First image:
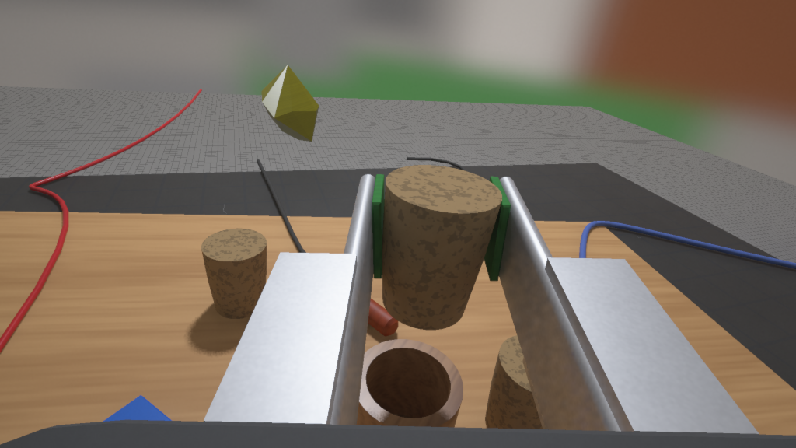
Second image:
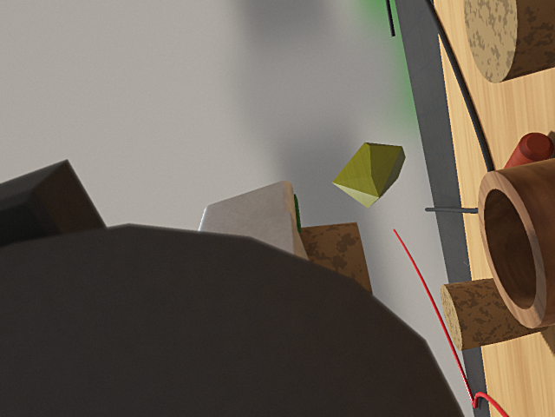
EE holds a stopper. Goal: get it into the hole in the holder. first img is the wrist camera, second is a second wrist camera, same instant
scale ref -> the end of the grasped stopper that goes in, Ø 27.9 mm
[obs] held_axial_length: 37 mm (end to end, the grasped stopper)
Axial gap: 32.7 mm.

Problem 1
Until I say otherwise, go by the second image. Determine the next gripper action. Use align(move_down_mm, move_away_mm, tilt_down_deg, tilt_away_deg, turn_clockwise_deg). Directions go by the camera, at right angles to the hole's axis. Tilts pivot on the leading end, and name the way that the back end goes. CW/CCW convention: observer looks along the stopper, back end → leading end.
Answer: align(0.9, -0.7, 0, -1, 0)
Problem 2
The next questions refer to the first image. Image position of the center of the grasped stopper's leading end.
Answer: (423, 301)
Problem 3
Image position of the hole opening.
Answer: (408, 379)
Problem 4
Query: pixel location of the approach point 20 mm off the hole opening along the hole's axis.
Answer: (416, 335)
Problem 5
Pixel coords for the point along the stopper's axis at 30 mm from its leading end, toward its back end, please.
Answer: (439, 210)
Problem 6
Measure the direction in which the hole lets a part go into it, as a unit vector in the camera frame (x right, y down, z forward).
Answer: [-0.11, 0.87, 0.49]
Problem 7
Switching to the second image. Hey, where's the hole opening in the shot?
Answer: (507, 248)
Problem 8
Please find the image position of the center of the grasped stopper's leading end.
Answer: (366, 270)
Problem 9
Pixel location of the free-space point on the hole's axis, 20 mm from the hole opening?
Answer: (420, 264)
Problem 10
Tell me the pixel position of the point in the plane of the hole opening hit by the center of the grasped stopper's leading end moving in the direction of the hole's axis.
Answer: (505, 244)
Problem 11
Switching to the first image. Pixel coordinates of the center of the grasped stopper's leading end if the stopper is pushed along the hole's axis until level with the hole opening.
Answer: (409, 377)
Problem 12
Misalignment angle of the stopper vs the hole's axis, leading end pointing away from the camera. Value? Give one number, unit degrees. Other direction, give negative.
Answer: -1
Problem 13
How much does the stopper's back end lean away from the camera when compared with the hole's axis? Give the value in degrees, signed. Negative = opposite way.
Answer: 1
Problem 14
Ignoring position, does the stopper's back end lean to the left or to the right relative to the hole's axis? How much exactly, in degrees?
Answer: 0 degrees
